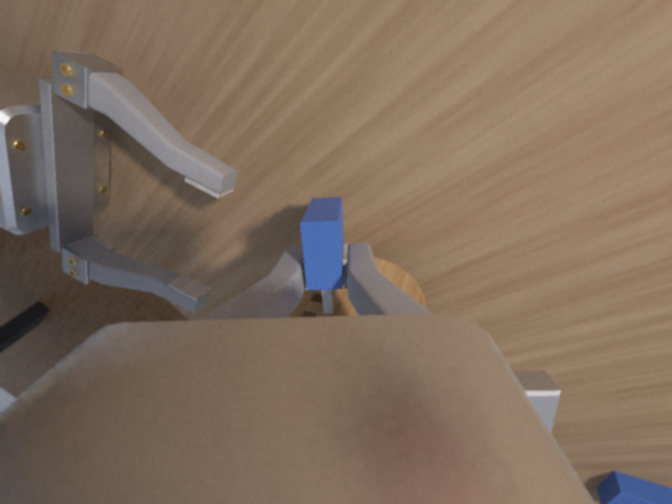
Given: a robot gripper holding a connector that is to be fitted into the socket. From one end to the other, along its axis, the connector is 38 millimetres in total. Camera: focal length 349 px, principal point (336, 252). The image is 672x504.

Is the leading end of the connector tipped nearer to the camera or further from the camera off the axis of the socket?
Nearer
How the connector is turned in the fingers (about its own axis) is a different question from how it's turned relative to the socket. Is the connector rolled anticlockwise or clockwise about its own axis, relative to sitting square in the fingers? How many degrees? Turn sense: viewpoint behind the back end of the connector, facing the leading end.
0°
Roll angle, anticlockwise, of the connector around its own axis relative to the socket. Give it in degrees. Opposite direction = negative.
17
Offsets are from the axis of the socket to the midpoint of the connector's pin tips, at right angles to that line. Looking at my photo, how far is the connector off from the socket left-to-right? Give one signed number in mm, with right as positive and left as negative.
+5.2 mm
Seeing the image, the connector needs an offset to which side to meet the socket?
The left
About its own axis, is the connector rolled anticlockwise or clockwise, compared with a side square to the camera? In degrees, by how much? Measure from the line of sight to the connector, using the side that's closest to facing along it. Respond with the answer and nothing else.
5° clockwise
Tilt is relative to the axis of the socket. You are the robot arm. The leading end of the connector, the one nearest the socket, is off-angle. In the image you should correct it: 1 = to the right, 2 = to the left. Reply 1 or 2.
1
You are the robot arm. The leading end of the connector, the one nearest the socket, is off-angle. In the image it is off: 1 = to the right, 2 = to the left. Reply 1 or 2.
2
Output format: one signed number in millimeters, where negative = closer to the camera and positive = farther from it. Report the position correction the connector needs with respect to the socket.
6.4
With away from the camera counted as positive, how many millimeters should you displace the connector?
6.4 mm
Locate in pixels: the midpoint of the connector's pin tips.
(330, 296)
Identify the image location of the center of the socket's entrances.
(318, 296)
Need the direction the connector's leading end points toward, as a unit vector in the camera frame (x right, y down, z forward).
[0.06, 0.93, 0.36]
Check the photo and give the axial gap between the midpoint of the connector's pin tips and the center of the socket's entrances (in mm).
5.2
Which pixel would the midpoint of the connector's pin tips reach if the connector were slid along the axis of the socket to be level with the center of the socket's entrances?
(331, 305)
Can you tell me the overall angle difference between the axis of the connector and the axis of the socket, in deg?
13
